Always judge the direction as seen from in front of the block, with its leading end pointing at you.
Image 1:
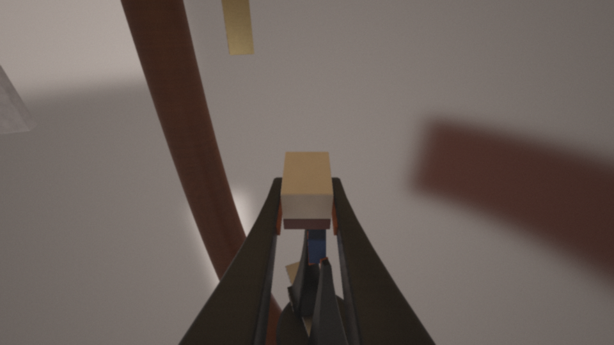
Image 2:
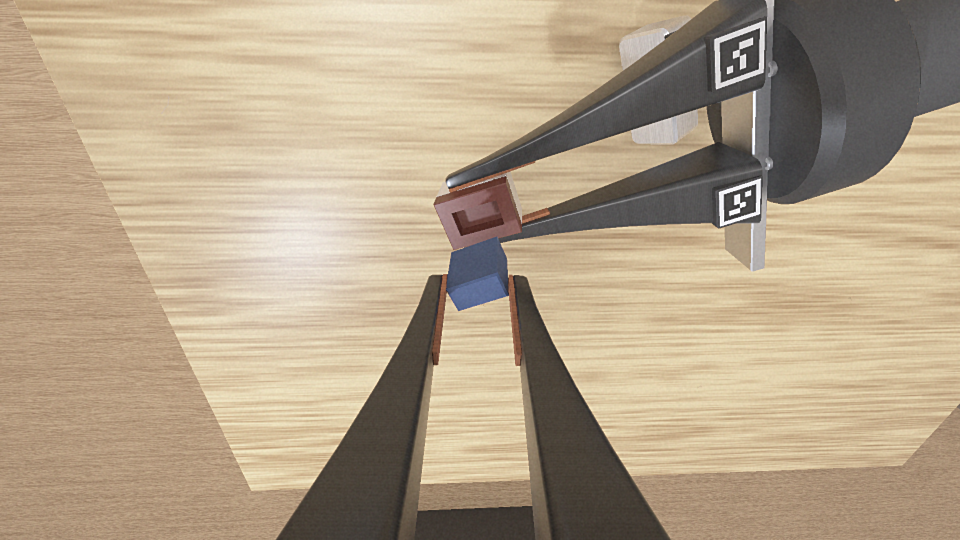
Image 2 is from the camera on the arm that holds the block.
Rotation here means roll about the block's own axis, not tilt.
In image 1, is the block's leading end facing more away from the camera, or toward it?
toward
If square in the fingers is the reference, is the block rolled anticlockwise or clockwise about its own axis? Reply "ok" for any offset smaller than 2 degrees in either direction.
clockwise
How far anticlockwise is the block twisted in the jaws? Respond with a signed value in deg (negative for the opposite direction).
-24
